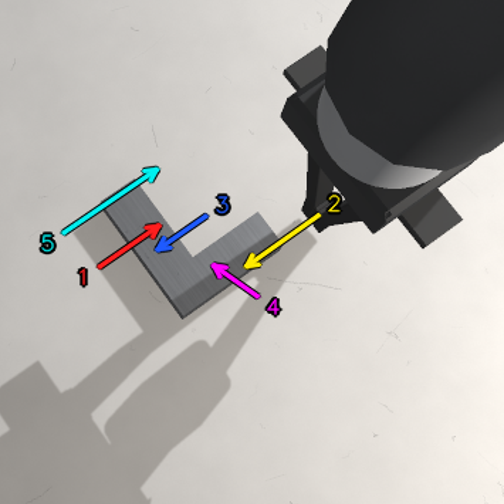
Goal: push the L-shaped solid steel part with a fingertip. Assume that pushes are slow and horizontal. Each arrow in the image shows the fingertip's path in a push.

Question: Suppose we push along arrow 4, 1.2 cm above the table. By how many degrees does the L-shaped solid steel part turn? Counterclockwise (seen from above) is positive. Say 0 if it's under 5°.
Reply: 0
